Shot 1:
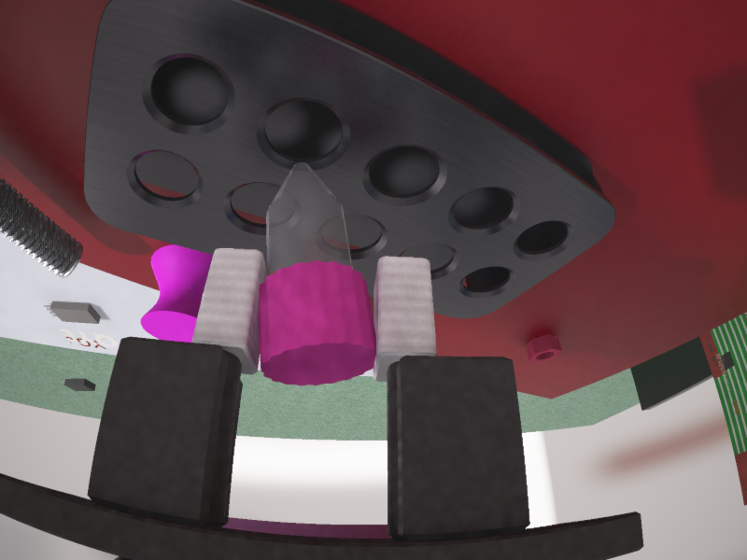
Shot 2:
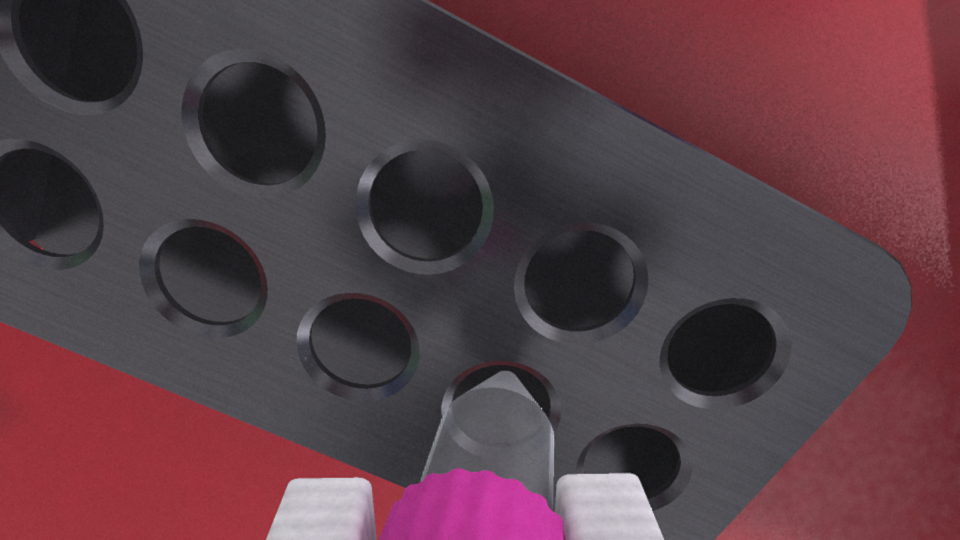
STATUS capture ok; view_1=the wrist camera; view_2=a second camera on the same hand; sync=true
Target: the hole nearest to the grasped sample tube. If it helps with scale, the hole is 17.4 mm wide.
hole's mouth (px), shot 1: (303, 136)
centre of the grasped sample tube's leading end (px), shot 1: (301, 168)
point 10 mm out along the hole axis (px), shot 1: (300, 166)
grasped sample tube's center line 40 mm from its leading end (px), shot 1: (316, 329)
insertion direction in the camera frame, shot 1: [-0.06, -0.84, 0.54]
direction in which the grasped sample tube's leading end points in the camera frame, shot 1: [-0.16, -0.85, 0.51]
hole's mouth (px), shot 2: (501, 412)
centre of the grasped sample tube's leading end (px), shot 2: (505, 381)
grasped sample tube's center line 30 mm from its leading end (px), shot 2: (480, 526)
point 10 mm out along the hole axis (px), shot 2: (501, 452)
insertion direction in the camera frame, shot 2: [0.04, -0.37, 0.93]
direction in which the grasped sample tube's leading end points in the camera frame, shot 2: [0.15, -0.34, 0.93]
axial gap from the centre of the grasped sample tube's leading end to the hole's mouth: 2.1 mm
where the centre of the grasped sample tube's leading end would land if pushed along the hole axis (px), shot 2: (505, 374)
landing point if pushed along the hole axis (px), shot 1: (301, 162)

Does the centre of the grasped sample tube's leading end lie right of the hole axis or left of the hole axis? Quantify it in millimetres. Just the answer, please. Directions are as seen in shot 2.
right, 0.9 mm

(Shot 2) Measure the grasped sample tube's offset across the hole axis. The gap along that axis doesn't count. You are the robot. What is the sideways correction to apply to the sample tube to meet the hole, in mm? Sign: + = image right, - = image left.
-0.9 mm

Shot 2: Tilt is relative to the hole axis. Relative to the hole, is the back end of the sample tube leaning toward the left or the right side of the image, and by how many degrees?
Toward the left side, 6 degrees

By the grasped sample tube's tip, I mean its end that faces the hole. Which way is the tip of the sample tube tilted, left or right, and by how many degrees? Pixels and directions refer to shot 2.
Right, 6 degrees

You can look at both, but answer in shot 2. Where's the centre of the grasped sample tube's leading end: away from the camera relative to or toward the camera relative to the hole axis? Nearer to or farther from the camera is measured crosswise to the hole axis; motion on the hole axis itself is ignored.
toward

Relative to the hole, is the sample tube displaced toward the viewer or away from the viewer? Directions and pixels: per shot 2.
Toward the viewer

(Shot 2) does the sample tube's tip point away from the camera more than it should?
yes
